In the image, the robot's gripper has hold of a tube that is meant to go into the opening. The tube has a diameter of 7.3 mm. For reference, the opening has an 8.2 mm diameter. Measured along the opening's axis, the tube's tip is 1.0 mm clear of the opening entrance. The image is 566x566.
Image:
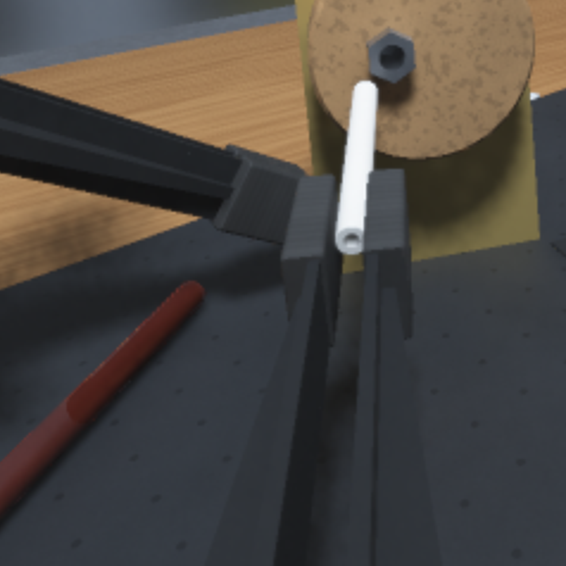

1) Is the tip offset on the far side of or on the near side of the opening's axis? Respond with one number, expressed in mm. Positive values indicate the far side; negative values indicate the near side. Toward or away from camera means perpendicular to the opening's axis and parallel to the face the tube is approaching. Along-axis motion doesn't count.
7
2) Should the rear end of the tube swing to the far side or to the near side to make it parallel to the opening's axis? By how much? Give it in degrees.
near side, 7 deg
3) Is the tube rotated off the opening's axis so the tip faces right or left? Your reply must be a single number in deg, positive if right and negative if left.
9
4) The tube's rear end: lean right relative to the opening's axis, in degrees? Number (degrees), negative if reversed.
-9
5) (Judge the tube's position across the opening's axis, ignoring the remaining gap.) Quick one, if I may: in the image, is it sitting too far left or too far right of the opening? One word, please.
left
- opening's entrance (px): [392, 57]
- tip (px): [365, 92]
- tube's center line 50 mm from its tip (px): [357, 182]
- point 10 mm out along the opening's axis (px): [395, 66]
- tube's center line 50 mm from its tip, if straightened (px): [380, 151]
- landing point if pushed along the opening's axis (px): [365, 91]
